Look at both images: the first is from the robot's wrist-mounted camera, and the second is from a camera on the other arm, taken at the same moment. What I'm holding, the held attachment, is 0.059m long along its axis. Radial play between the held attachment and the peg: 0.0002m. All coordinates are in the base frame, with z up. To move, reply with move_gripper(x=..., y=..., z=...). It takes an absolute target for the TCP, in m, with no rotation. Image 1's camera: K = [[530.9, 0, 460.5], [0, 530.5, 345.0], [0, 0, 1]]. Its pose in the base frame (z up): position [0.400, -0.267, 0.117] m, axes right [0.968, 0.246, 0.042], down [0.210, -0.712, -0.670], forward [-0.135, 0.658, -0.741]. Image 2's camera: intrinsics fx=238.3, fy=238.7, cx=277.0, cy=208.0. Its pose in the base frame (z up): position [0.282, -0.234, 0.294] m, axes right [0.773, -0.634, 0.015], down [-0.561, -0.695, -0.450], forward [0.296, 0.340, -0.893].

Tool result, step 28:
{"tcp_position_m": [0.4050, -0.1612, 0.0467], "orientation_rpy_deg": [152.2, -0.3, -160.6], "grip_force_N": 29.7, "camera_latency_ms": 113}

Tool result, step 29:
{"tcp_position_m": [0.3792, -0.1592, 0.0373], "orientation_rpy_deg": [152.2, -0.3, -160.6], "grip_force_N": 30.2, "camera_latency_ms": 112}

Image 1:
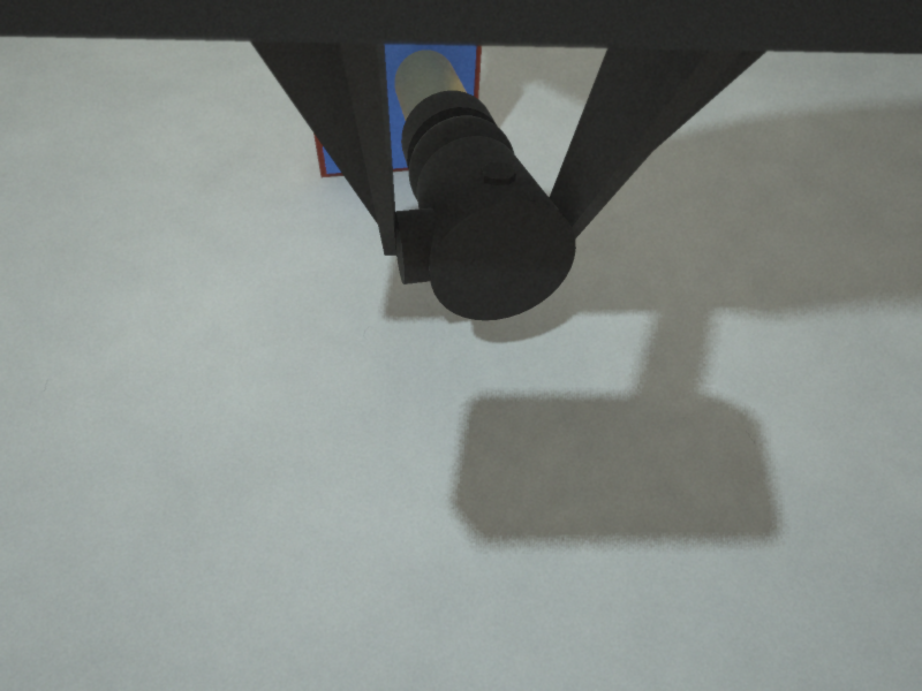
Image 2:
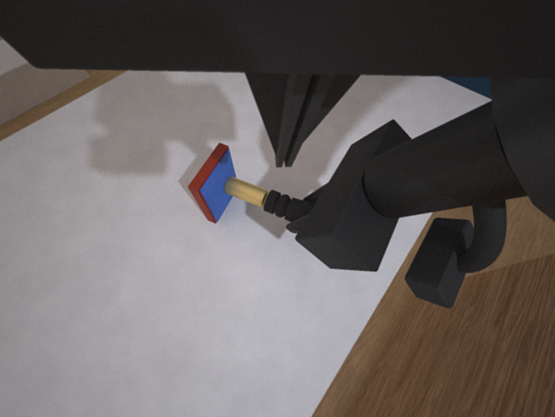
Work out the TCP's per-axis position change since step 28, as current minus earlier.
[-0.0258, 0.0020, -0.0094]
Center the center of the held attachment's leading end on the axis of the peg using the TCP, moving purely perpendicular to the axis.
move_gripper(x=0.3823, y=-0.1576, z=0.0304)
